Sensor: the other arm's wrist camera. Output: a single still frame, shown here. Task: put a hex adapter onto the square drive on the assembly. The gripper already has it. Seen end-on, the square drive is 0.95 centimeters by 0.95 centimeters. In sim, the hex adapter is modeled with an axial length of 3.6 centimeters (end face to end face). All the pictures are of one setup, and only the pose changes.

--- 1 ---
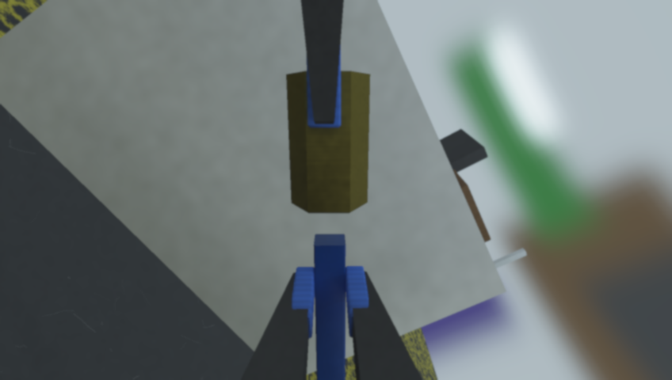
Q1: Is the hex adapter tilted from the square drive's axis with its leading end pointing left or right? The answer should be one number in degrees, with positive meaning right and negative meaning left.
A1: 0
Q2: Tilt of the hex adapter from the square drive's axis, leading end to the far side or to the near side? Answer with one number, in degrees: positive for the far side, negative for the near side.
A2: 0
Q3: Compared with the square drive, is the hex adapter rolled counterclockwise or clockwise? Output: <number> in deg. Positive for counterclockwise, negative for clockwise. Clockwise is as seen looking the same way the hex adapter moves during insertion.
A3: 0
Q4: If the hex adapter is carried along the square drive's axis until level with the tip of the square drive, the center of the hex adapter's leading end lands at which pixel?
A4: (329, 239)
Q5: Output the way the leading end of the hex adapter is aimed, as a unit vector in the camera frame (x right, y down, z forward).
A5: [0.00, 0.96, 0.27]

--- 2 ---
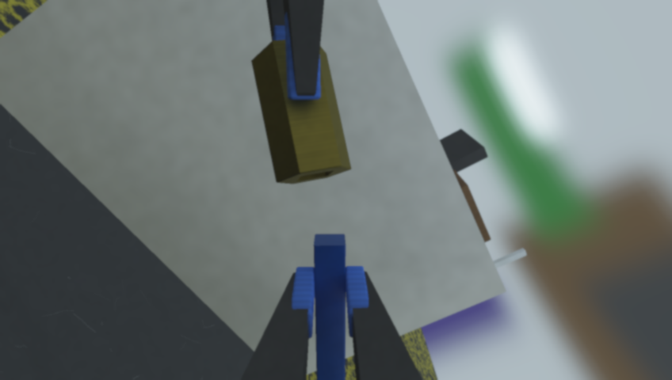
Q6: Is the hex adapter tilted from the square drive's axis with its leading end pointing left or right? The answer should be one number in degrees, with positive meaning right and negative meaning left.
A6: 11
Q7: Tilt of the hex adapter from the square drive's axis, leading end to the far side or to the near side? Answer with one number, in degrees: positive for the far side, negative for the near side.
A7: -19
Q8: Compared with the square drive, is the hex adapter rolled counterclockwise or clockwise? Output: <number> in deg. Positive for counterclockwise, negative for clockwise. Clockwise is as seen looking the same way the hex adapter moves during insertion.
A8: 15
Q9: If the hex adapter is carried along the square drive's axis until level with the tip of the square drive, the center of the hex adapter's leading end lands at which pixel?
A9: (316, 239)
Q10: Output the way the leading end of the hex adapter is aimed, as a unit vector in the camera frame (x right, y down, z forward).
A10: [0.21, 0.98, -0.05]
